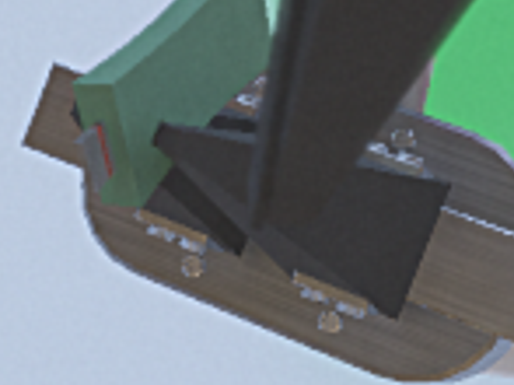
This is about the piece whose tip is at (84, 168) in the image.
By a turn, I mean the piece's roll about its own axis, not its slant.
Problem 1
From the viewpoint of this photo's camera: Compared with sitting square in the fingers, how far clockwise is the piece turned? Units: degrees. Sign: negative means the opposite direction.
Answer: -19
